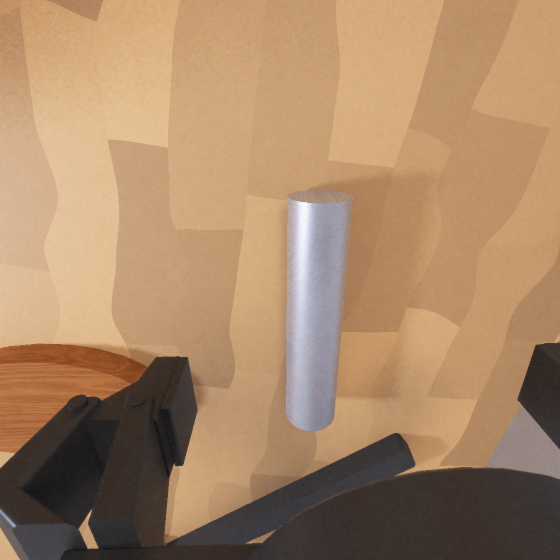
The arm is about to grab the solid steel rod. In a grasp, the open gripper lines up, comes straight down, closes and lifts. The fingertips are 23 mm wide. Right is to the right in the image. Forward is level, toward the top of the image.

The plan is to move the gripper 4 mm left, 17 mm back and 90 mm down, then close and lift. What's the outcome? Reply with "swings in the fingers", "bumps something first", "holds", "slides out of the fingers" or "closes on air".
holds

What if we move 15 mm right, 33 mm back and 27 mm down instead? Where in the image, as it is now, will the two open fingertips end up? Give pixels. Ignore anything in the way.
[250, 400] and [497, 392]

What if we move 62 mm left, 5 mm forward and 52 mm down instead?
[77, 295] and [315, 286]

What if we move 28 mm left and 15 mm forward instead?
[94, 346] and [447, 334]

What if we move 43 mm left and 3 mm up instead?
[54, 392] and [395, 380]
